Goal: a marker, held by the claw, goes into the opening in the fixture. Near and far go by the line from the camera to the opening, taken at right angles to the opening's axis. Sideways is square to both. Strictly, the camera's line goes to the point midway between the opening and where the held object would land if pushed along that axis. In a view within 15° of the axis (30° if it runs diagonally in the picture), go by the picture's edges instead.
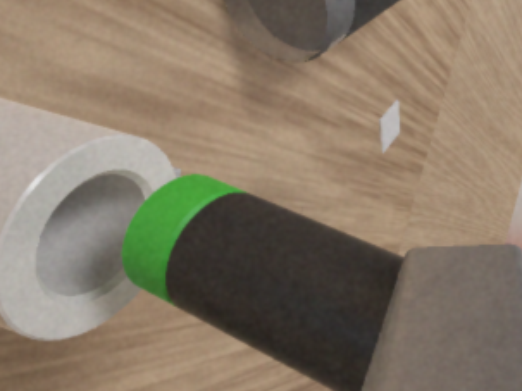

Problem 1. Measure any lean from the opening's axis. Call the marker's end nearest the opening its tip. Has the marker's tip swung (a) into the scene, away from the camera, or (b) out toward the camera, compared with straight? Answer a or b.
a
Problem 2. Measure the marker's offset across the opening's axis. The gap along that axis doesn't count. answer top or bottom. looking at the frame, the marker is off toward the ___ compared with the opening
top
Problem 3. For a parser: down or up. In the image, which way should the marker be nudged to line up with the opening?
down
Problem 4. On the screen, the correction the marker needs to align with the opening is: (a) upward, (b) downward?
(b) downward
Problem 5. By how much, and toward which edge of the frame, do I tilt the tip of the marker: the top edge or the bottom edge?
6° toward the bottom edge
